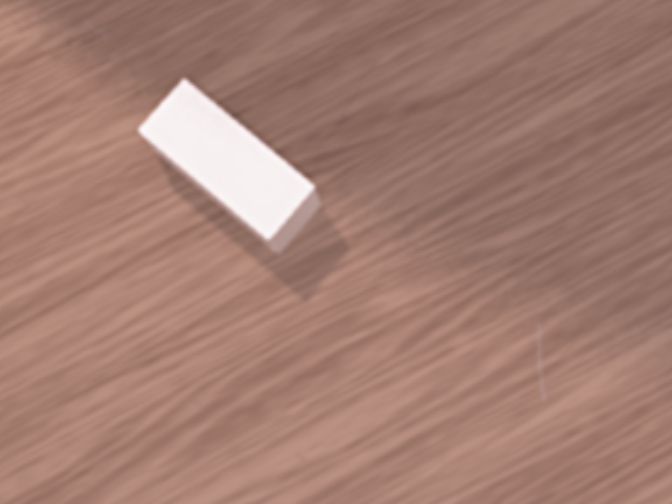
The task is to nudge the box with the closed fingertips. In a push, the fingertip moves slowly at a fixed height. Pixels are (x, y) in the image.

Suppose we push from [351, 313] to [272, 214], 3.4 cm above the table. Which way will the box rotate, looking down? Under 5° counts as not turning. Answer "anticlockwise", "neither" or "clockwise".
neither
